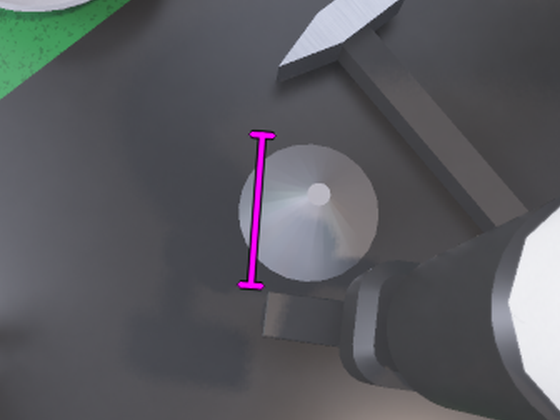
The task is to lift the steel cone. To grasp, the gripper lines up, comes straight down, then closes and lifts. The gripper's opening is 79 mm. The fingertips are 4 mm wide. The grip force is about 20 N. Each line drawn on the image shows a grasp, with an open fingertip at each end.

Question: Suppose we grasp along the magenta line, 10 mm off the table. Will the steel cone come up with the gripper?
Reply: No
